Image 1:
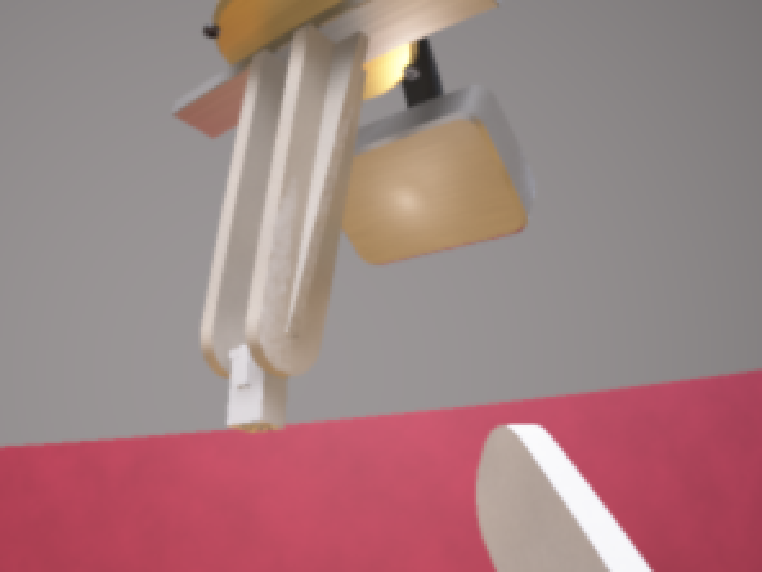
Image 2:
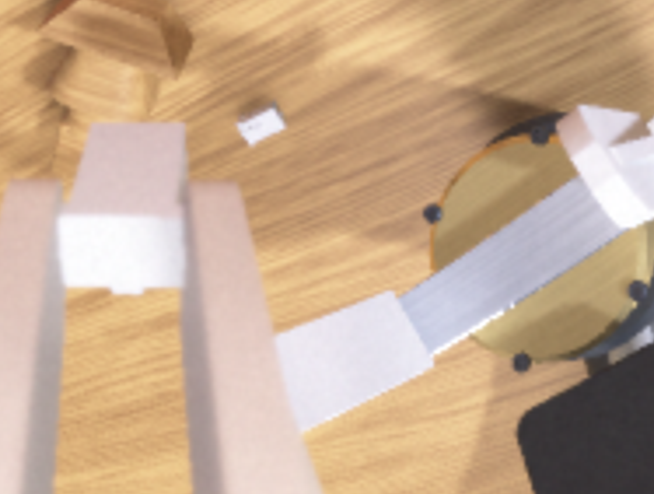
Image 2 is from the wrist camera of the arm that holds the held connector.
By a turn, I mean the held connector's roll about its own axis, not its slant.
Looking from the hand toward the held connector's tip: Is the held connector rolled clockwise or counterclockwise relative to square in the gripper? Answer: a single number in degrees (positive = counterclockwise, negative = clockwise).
5
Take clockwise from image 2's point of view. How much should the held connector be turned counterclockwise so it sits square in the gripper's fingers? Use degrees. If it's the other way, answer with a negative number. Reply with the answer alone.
-5
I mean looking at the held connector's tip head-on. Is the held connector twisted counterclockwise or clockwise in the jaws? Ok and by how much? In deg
Clockwise, 5 degrees
